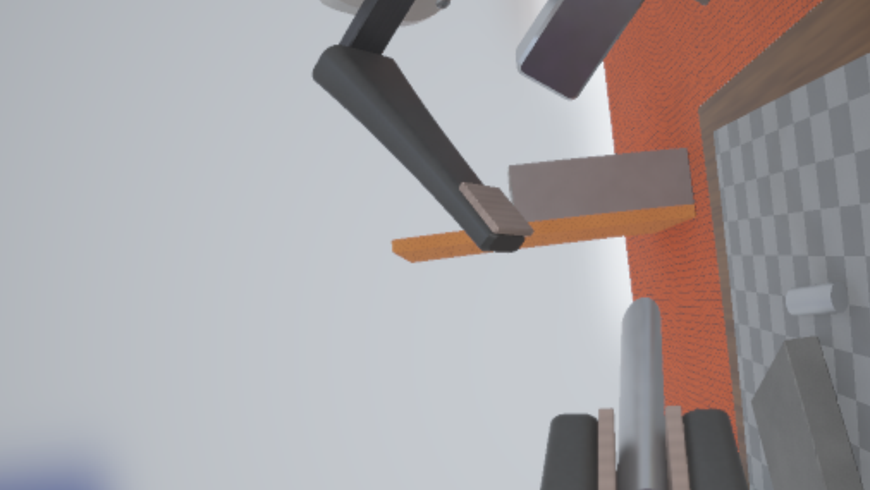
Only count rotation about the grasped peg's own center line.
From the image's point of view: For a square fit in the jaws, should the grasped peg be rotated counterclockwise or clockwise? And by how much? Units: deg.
Counterclockwise, 12°
